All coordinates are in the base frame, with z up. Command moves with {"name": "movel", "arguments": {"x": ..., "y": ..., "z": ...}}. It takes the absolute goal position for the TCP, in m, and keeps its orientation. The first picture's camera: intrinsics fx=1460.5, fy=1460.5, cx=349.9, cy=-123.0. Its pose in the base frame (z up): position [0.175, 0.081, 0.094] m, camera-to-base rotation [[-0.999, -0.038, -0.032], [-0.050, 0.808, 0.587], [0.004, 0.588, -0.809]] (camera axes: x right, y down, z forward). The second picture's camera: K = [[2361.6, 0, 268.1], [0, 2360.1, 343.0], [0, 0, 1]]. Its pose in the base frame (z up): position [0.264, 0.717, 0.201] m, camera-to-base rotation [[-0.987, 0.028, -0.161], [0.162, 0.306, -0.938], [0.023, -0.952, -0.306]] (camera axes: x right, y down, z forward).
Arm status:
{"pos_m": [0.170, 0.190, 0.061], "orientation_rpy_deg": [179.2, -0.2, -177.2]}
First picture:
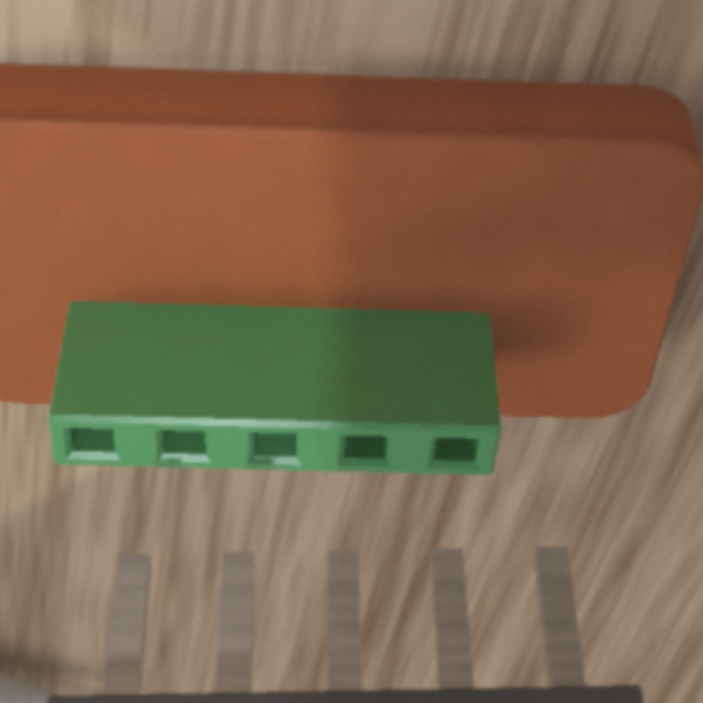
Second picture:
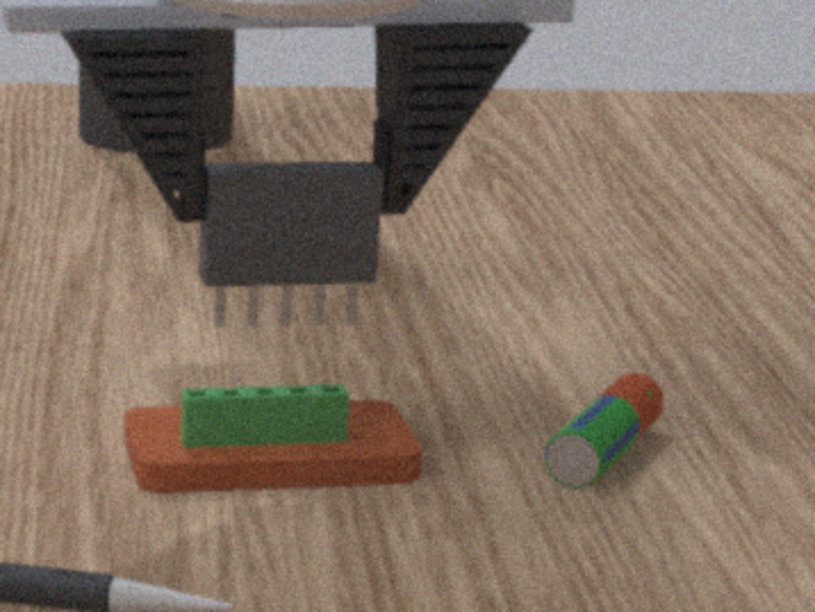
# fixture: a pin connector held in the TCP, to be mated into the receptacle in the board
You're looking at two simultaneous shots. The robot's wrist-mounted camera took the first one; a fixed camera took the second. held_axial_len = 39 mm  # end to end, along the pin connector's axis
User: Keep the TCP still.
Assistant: {"name": "movel", "arguments": {"x": 0.170, "y": 0.190, "z": 0.061}}
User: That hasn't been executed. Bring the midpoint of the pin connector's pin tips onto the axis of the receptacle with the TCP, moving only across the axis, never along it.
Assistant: {"name": "movel", "arguments": {"x": 0.176, "y": 0.198, "z": 0.061}}
